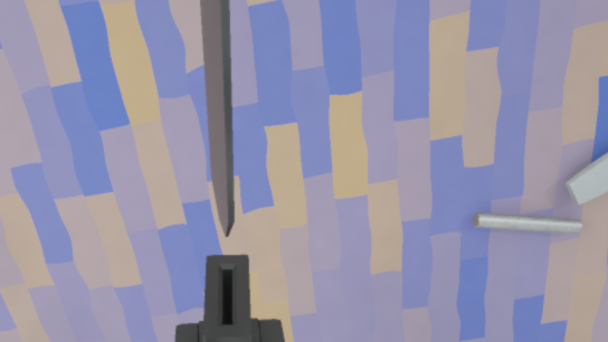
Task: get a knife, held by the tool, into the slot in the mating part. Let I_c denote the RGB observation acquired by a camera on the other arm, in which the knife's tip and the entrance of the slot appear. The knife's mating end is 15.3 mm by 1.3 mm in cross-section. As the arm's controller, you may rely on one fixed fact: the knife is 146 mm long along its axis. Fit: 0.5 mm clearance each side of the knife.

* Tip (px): (223, 228)
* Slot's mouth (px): (227, 292)
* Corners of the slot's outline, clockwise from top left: (222, 266), (232, 266), (232, 321), (221, 322)
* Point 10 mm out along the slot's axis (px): (225, 260)
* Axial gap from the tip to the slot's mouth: 11.9 mm
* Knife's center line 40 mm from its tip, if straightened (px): (214, 31)
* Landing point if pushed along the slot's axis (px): (225, 267)

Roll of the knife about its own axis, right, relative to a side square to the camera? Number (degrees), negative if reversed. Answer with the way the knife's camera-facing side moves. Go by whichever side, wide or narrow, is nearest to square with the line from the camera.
12

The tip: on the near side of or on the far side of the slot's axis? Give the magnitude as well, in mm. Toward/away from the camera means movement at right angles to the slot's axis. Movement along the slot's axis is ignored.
Far side, 7.7 mm

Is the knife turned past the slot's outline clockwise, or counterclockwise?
counterclockwise

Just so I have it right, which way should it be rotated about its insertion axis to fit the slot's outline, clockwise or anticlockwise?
Clockwise
